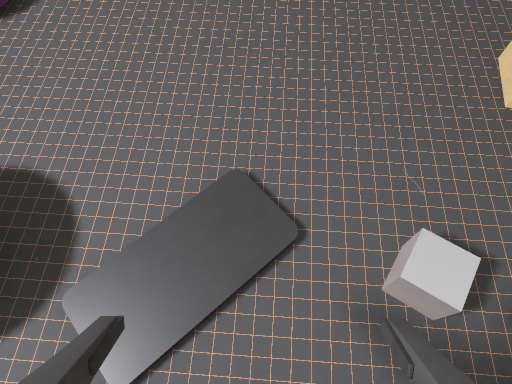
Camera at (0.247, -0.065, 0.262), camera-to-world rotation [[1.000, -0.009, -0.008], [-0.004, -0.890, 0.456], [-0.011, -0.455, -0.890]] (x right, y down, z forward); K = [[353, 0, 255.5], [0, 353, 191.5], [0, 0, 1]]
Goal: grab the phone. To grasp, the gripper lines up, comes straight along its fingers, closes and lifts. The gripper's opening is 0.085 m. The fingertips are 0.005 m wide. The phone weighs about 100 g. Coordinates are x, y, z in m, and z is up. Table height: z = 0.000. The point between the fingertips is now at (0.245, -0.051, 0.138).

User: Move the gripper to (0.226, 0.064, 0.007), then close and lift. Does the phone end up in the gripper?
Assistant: No

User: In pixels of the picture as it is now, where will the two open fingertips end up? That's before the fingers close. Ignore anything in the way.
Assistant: (180, 192) and (285, 193)

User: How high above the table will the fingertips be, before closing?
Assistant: 0.007 m

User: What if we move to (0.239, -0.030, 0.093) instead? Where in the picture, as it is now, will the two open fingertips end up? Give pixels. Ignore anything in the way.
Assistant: (151, 288) and (332, 290)

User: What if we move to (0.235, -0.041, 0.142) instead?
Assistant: (96, 289) and (351, 291)

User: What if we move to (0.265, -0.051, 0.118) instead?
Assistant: (194, 327) and (418, 330)

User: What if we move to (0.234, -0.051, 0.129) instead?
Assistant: (104, 325) and (344, 327)
